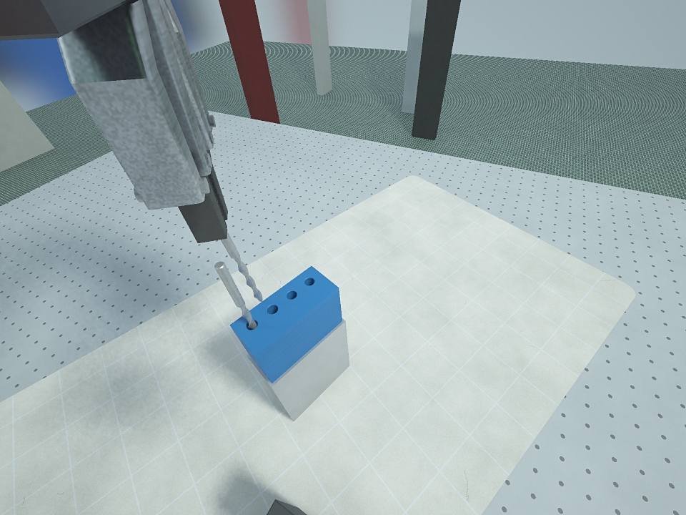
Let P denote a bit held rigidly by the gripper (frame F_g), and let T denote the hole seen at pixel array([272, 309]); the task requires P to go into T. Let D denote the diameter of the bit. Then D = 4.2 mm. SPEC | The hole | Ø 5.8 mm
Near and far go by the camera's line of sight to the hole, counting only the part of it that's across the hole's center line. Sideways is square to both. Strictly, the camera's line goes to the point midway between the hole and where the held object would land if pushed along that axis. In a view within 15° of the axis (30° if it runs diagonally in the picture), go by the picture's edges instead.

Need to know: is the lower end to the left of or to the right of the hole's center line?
Left
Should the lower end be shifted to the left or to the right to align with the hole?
Right
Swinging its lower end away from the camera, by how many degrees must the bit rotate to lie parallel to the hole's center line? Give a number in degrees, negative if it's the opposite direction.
3
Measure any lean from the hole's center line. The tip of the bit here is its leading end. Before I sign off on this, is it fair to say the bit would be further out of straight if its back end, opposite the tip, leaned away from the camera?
Yes
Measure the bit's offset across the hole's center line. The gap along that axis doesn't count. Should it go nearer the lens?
Yes
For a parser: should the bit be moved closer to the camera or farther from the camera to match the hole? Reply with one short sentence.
It should be moved closer to the camera.
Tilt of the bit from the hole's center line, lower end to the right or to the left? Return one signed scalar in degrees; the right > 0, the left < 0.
3
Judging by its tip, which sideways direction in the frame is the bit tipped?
Right
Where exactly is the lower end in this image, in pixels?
[260, 299]
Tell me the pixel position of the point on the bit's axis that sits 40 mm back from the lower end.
[230, 247]
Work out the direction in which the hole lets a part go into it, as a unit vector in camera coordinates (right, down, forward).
[0.05, 0.68, 0.73]
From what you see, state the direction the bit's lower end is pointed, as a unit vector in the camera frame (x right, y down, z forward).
[0.13, 0.69, 0.72]
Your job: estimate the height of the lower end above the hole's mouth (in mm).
2 mm
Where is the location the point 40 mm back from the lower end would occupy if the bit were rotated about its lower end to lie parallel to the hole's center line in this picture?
[236, 248]
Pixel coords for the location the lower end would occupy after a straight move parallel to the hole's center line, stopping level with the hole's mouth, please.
[261, 301]
